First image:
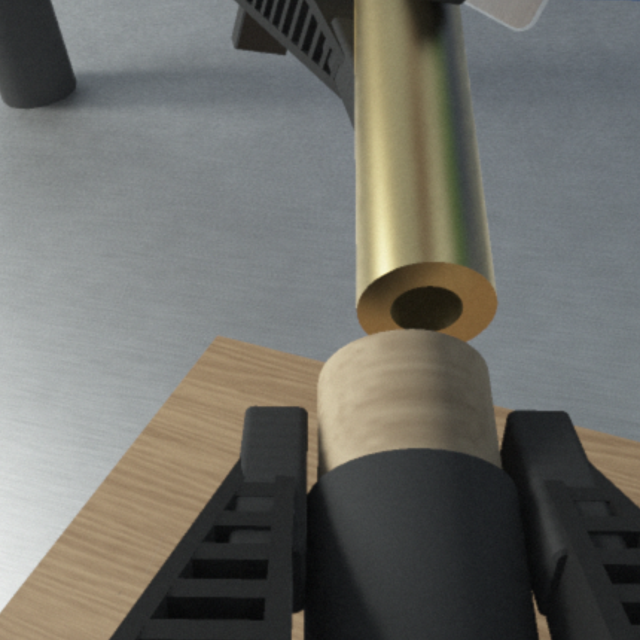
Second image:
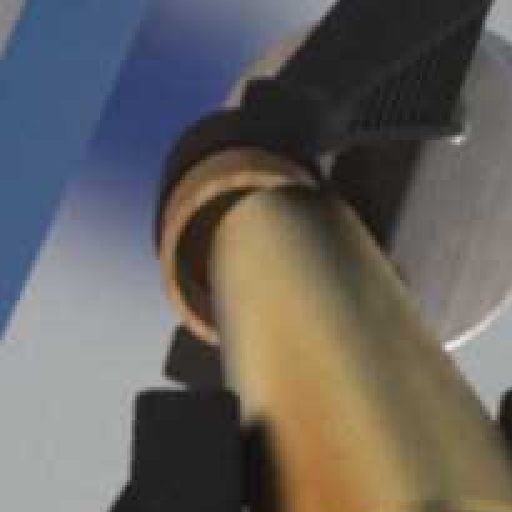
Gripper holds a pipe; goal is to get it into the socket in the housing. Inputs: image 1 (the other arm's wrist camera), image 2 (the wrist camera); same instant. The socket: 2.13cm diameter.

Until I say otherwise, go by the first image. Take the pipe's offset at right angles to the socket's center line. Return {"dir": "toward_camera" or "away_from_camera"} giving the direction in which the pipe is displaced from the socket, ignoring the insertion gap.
{"dir": "toward_camera"}

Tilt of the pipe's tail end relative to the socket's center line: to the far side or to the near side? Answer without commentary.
near side

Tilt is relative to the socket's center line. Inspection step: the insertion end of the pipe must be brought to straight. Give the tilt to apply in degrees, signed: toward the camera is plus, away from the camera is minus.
2°

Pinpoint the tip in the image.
[426, 310]

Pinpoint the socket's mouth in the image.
[403, 384]

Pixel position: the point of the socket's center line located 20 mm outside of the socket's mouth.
[396, 283]

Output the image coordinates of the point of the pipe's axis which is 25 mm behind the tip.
[418, 193]

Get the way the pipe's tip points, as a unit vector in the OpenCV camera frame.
[-0.02, 0.85, -0.52]

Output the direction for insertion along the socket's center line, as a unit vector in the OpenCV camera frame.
[-0.01, 0.84, -0.55]

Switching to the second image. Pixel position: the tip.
[289, 266]

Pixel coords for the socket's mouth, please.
[251, 264]

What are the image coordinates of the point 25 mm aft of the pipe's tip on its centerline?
[311, 322]

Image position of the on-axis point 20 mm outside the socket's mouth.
[256, 305]

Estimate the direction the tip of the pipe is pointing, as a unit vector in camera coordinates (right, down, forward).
[-0.03, -0.39, 0.92]

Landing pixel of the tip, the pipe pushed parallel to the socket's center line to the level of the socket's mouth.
[284, 245]

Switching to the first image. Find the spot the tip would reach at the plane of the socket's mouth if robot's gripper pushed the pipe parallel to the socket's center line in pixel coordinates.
[431, 369]
